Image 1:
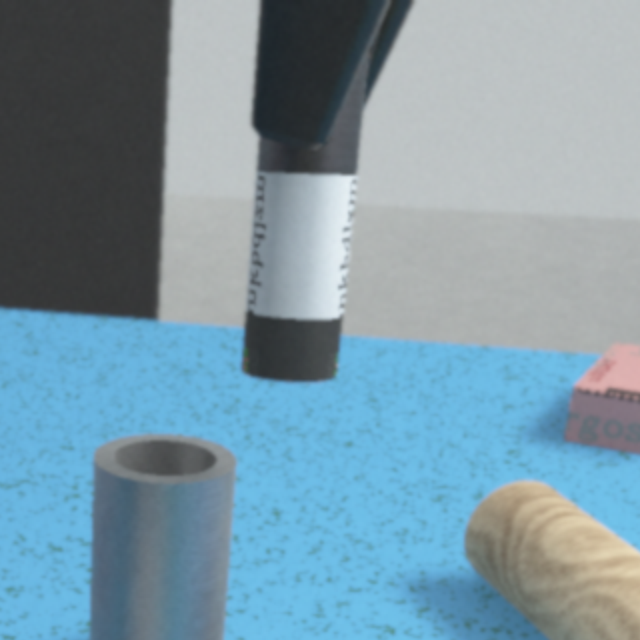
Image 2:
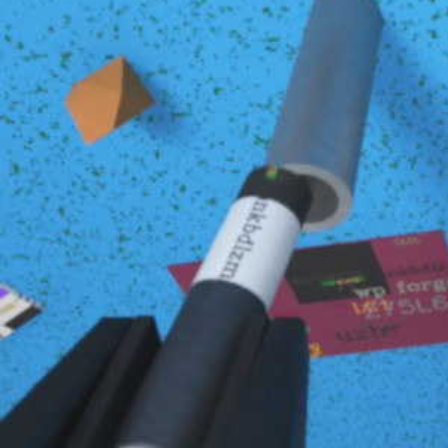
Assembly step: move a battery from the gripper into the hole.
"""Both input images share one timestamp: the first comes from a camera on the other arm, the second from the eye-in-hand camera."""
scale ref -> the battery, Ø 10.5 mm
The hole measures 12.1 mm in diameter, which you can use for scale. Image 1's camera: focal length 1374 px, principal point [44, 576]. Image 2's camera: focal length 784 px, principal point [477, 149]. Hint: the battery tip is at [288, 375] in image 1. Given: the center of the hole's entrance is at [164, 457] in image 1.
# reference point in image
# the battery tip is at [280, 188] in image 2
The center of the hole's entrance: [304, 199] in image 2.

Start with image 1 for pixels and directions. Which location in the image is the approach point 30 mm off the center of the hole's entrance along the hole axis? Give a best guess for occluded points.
[177, 195]
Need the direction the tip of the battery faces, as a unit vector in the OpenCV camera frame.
[-0.03, 0.95, 0.30]
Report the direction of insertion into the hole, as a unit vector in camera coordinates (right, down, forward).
[-0.01, 0.90, 0.43]
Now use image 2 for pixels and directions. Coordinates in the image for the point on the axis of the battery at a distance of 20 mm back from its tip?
[232, 294]
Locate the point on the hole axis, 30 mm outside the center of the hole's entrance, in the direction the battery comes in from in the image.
[269, 344]
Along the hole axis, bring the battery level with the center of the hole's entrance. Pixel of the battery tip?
[293, 139]
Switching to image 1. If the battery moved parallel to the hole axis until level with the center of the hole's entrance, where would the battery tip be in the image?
[280, 473]
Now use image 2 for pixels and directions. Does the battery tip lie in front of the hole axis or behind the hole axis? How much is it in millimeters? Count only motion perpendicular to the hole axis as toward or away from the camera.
13 mm in front
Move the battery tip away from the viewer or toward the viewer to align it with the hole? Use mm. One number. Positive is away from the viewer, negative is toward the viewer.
+13
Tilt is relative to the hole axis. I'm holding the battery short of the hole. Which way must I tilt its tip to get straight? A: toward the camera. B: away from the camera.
B
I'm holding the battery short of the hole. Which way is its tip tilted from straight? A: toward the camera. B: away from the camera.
A
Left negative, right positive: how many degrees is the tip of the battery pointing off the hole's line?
7°
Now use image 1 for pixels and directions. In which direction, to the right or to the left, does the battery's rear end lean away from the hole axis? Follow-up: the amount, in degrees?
0 deg
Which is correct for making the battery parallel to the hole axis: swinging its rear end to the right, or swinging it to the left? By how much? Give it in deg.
0 deg
